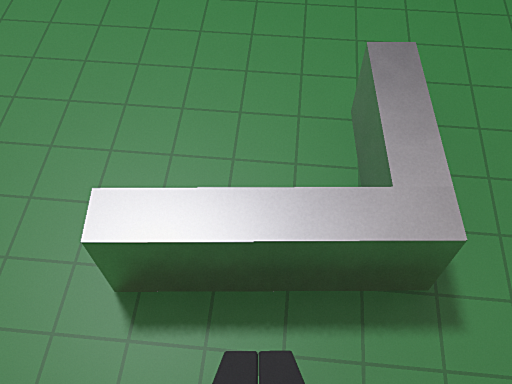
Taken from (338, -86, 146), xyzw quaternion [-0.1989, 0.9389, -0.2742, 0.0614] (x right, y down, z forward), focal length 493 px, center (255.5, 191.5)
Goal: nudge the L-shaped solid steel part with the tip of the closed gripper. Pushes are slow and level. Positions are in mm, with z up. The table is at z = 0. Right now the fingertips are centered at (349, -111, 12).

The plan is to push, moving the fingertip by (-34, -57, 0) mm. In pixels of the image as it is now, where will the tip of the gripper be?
(441, 246)

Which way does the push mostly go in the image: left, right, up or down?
right

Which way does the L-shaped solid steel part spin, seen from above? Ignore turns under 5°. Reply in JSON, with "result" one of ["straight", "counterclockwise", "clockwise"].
{"result": "counterclockwise"}

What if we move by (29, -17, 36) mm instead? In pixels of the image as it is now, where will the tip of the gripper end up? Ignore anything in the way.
(170, 218)
